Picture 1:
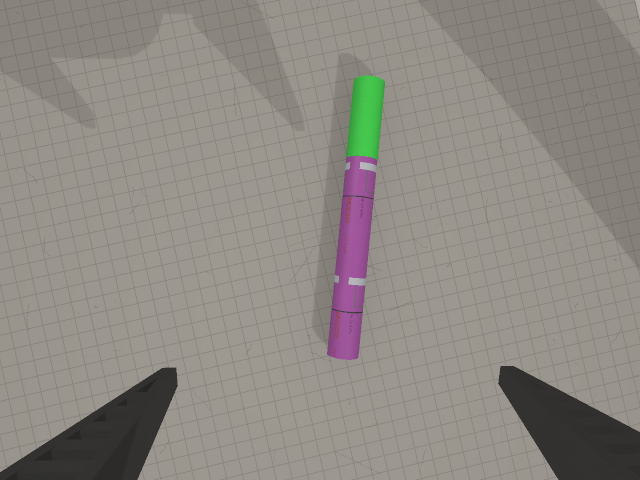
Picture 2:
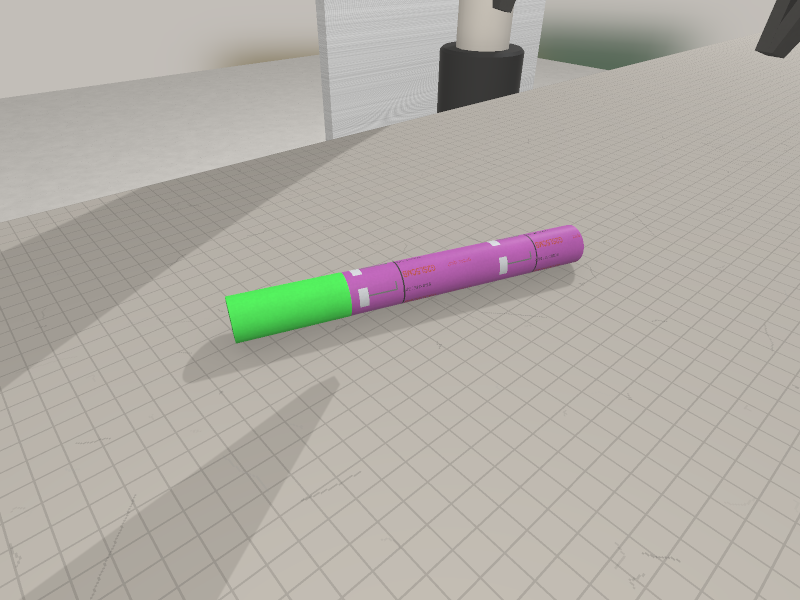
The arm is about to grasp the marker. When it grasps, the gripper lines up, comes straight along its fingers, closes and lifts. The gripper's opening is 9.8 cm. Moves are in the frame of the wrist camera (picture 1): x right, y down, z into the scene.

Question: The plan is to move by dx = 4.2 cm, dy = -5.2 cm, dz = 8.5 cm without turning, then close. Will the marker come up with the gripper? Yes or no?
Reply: Yes

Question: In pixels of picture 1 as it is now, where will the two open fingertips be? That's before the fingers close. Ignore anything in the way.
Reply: (319, 218) and (508, 219)

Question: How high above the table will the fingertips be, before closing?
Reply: 0.8 cm
